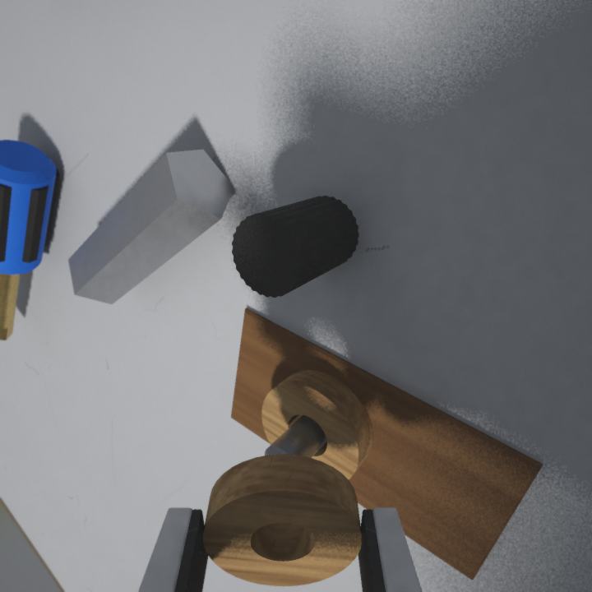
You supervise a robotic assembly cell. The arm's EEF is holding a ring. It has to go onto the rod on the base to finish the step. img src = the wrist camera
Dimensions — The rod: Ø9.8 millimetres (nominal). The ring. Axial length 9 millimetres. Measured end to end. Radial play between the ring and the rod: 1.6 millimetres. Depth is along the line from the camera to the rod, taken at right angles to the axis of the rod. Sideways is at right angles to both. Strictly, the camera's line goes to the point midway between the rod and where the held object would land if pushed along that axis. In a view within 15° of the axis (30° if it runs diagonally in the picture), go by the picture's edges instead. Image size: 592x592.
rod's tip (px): [279, 463]
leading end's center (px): [283, 504]
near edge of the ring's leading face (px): [317, 458]
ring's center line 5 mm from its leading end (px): [282, 525]
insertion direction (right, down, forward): [0.56, -0.31, 0.77]
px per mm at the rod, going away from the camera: 2.4
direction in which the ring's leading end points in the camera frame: [0.00, -0.50, 0.87]
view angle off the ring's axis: 54.4°
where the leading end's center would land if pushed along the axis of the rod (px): [316, 466]
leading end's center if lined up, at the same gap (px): [245, 497]
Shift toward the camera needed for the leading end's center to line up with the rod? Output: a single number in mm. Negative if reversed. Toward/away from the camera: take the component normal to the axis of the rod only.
-9
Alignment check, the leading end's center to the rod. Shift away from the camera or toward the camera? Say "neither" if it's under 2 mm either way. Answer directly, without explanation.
away
